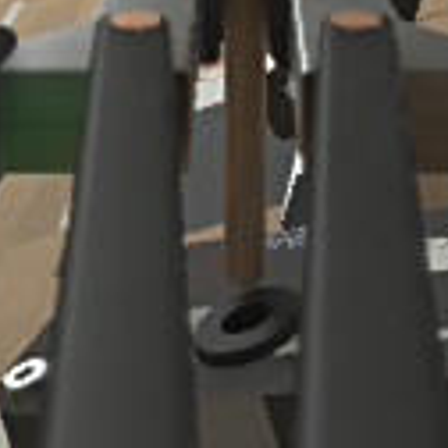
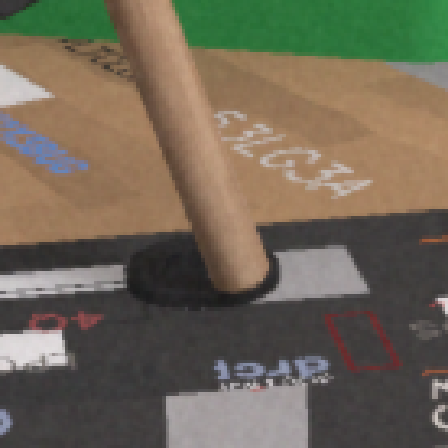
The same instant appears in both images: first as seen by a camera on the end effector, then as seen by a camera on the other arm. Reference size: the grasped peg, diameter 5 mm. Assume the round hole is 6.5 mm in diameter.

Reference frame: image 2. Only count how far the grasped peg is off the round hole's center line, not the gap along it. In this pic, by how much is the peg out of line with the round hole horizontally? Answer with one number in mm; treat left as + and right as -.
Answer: -4 mm
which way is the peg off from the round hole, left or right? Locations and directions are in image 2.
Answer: right
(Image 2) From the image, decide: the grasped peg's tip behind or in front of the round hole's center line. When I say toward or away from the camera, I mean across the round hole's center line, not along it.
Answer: in front
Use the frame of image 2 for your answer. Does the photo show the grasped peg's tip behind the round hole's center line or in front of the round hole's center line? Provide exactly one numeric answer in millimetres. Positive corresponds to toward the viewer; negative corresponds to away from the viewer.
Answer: 7
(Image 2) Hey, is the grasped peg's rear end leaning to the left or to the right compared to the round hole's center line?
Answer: left
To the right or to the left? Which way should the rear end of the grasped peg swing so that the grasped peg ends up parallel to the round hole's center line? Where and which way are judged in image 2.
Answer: right
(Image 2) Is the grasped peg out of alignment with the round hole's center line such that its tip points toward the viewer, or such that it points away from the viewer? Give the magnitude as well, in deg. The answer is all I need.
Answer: 7.6° away
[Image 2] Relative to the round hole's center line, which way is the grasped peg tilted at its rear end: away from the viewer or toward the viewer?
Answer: toward
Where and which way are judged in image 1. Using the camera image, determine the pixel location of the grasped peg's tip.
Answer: (245, 279)
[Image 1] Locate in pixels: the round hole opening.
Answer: (246, 317)
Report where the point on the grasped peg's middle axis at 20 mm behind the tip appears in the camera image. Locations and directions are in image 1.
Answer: (245, 116)
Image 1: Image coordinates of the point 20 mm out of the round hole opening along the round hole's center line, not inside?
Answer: (193, 152)
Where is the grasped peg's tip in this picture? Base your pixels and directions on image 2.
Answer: (243, 281)
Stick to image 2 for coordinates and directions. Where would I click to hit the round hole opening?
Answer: (201, 261)
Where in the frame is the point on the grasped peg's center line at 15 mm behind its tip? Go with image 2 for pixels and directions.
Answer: (186, 129)
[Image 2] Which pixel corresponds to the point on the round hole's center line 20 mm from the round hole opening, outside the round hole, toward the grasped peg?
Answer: (191, 40)
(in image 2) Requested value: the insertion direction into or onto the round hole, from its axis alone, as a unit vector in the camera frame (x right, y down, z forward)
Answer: [0.07, 0.95, 0.29]
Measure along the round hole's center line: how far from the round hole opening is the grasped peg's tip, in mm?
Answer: 1 mm
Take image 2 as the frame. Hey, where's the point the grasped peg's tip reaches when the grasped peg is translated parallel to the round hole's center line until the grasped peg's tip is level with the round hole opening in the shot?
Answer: (244, 289)
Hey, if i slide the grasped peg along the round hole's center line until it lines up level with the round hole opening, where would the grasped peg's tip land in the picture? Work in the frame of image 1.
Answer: (247, 285)
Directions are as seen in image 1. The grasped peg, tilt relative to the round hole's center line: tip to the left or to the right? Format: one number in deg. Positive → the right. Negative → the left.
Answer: -17.4
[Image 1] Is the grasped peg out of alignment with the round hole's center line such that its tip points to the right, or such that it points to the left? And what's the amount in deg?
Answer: 17.4° left
